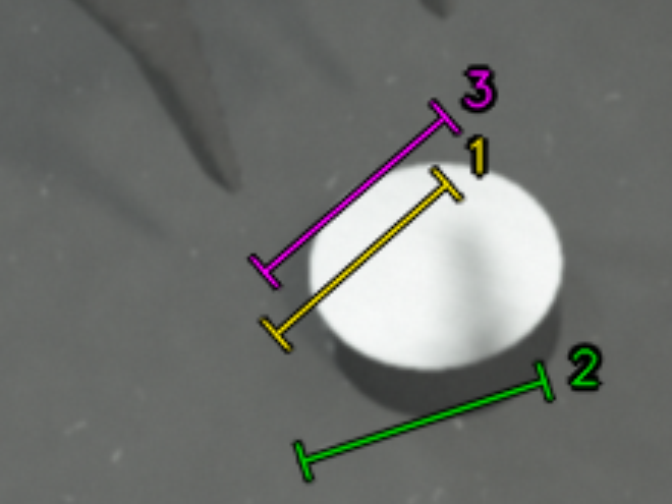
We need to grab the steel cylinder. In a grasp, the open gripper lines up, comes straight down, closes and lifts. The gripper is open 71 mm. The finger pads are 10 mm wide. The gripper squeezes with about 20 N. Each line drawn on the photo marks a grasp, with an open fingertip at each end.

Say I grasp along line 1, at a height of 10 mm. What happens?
It slips out as the fingers close.
